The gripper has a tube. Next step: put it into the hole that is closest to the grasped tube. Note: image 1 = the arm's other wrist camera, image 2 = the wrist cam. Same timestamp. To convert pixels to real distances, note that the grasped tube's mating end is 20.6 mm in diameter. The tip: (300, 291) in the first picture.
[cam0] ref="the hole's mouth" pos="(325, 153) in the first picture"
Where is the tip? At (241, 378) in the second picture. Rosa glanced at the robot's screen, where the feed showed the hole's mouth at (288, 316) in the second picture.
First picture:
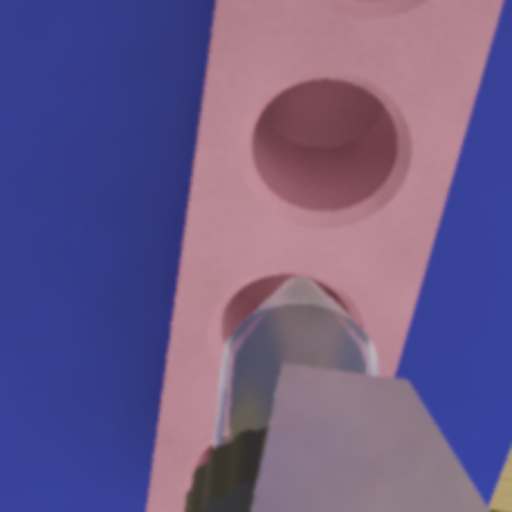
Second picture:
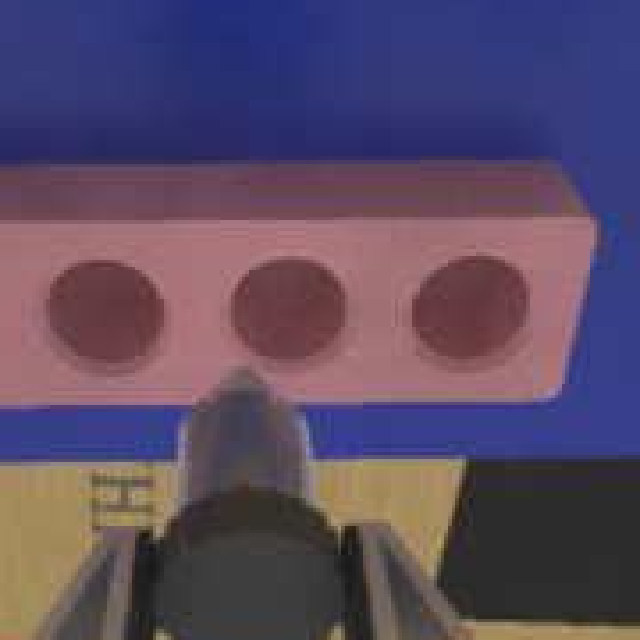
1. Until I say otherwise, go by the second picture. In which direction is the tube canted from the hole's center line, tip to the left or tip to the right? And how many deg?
left, 1°
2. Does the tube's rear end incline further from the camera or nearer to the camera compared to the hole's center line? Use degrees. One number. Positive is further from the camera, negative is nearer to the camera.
0
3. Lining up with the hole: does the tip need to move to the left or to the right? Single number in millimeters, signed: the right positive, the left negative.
9.2
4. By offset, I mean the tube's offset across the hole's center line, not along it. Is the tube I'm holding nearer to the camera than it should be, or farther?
It's nearer than it should be.
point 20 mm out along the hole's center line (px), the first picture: (327, 220)
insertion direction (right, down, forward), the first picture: [-0.01, -0.65, 0.76]
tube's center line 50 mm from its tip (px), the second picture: (249, 583)
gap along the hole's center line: 24.9 mm
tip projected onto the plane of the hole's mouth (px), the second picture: (240, 306)
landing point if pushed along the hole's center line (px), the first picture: (299, 203)
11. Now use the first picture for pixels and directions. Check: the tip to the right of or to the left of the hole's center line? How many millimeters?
left, 4.1 mm
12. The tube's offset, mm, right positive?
-4.1 mm
